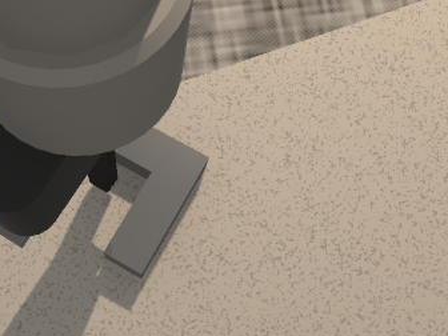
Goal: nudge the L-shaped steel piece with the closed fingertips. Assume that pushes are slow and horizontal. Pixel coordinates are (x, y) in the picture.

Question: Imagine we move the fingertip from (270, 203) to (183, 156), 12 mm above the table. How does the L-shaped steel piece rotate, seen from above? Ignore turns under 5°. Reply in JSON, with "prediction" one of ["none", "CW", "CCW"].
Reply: {"prediction": "CCW"}
